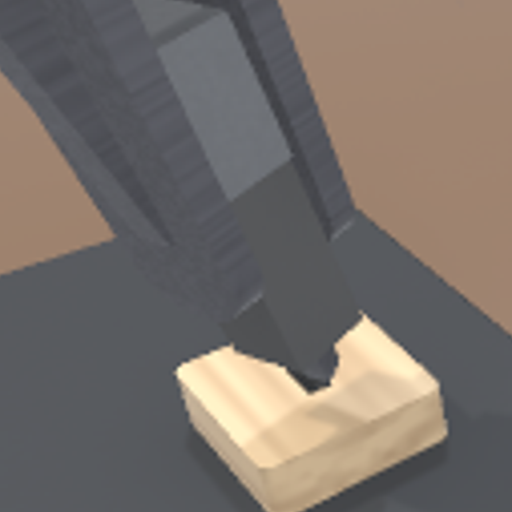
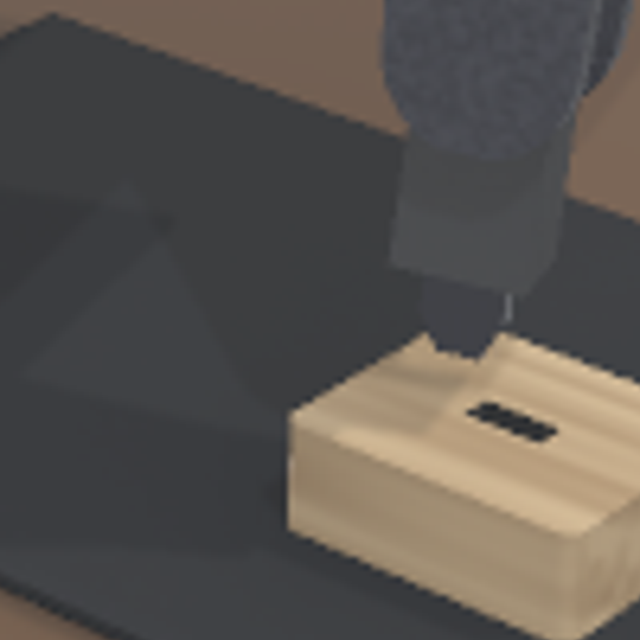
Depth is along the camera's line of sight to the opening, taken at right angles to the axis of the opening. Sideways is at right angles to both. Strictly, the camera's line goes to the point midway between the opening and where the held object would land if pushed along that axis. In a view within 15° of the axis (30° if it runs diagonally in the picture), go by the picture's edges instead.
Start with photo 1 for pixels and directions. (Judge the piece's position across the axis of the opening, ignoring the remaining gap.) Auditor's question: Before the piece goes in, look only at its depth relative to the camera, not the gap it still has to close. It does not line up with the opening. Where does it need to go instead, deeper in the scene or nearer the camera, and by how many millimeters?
Deeper in the scene, 3.4 mm
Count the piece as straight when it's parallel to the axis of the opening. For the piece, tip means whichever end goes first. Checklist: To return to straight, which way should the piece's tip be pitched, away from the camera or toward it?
The tip should be pitched 2° toward the camera.
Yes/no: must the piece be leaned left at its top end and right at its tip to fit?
no
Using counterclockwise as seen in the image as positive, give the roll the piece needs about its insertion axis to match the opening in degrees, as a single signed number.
-20
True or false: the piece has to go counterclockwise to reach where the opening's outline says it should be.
False.
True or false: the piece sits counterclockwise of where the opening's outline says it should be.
True.
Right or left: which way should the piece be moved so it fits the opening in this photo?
left
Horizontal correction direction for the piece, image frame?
left
